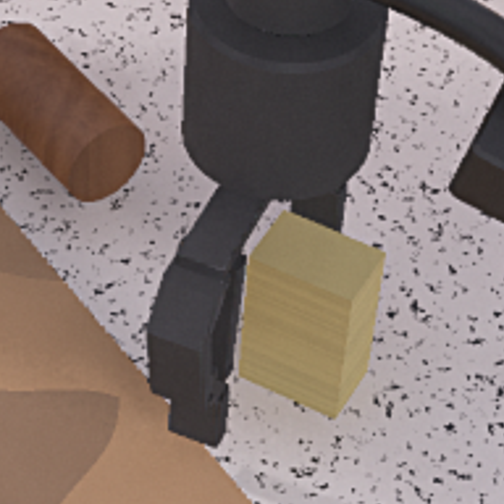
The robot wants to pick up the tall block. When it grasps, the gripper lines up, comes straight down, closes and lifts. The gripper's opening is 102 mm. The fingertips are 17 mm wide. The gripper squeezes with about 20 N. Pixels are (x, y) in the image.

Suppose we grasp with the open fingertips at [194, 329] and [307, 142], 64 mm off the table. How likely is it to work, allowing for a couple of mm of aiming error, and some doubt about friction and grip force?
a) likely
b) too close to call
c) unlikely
b
